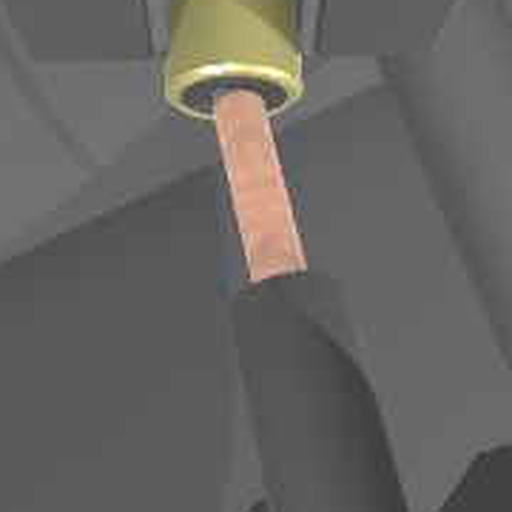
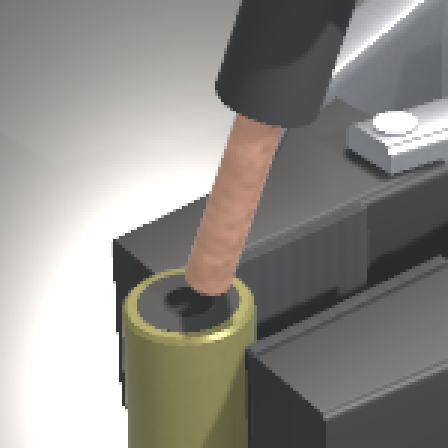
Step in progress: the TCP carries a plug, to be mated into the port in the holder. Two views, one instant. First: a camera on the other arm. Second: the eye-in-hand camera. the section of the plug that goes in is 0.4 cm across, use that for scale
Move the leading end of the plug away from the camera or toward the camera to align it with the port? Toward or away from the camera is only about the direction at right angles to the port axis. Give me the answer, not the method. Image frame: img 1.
away
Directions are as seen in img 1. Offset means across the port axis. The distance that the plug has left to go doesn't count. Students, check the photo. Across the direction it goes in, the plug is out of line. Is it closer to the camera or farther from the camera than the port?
Closer
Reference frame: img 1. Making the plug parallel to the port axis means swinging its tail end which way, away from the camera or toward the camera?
away
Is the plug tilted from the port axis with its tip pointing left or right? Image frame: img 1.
left
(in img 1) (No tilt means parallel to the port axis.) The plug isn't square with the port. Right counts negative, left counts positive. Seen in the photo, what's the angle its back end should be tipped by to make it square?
10°
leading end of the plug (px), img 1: (236, 100)
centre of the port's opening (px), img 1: (233, 96)
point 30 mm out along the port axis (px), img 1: (242, 494)
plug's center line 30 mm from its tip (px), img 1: (327, 466)
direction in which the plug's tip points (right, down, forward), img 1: [-0.20, -0.72, 0.67]
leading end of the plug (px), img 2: (205, 285)
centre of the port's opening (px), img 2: (188, 301)
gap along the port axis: 1.0 mm
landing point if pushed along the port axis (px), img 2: (205, 295)
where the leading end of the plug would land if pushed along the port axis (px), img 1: (236, 88)
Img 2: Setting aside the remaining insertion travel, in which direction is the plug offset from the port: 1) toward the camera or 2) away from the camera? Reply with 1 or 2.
2
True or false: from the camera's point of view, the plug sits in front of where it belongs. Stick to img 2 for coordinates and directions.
False
